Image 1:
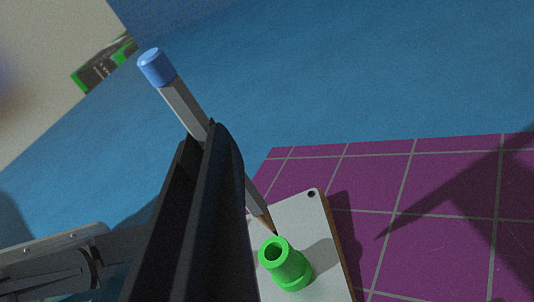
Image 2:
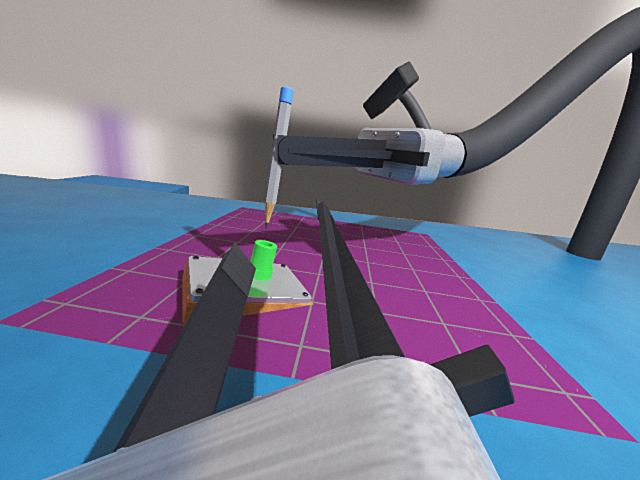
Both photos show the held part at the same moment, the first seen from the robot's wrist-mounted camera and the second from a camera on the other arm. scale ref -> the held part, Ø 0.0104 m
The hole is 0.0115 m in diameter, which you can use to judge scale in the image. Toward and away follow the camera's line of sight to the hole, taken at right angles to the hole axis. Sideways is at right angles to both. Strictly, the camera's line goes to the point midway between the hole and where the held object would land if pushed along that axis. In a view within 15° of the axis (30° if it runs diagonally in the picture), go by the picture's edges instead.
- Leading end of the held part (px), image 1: (277, 235)
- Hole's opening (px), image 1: (273, 251)
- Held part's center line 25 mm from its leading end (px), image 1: (257, 207)
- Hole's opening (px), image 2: (266, 243)
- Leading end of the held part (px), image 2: (266, 228)
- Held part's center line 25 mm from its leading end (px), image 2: (270, 201)
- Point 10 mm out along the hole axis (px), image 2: (269, 233)
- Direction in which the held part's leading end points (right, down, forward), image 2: [-0.19, 0.95, 0.24]
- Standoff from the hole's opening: 11.7 mm
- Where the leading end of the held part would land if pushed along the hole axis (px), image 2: (263, 240)
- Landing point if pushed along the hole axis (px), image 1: (286, 245)

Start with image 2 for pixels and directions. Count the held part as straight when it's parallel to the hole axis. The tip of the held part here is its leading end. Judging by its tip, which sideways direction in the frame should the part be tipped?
Left

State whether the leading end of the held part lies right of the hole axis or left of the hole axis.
Left

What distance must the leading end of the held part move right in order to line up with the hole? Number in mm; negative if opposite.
3.4

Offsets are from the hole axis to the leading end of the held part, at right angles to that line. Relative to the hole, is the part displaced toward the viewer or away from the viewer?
Away from the viewer

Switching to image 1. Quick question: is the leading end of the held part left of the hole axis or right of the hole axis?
Right

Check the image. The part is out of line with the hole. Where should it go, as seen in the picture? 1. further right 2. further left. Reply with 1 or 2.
2
